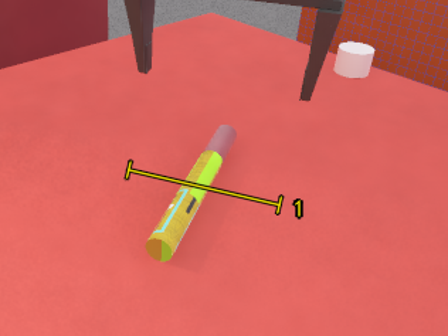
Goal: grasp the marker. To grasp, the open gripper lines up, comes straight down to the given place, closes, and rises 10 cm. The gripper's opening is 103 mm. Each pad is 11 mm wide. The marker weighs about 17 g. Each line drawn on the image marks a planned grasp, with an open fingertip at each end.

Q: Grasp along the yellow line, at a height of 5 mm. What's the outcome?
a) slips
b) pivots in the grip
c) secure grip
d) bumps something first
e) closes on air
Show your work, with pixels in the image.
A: Open fingertips: (128, 169) and (279, 204)
Way in: clear.
The fingers overlap it by 11 mm from their tips.
Width at the pads: 15 mm
Once gripped, the pads press on it head-on.
Weight: about 17 g
Center of mass: (198, 182), 1 mm horizontally from the middle of where it's gripped
The pads can hold that.
Answer: c
